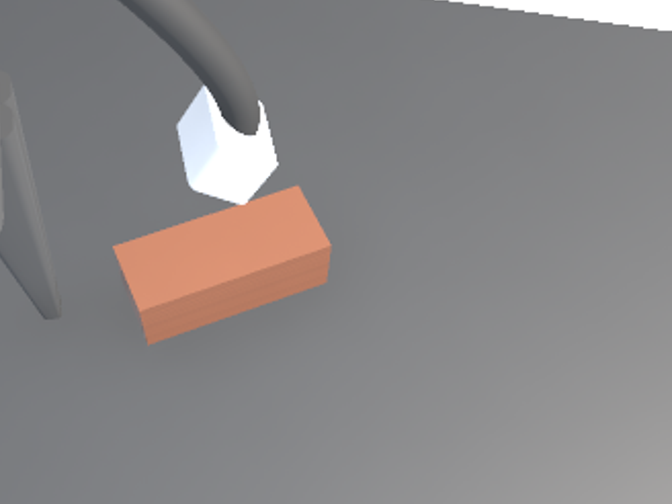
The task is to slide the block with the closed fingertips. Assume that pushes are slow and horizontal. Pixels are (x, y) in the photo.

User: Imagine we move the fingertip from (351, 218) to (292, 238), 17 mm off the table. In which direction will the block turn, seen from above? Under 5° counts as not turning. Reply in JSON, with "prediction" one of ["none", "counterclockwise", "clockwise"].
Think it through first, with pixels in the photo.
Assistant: In the photo, it goes mostly left.
The center of mass is at (223, 265). Projected to the push's height, it's at (222, 261).
The push's line passes through the center of mass.
Pushing left, through the center of mass, slides it with almost no turn.
Answer: {"prediction": "none"}
